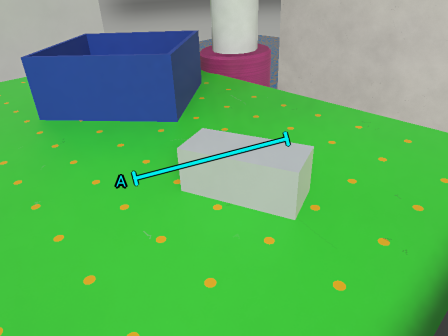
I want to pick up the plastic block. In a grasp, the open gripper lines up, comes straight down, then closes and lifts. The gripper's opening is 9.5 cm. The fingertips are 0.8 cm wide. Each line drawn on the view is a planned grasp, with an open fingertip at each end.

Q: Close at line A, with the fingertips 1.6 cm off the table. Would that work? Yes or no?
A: Yes
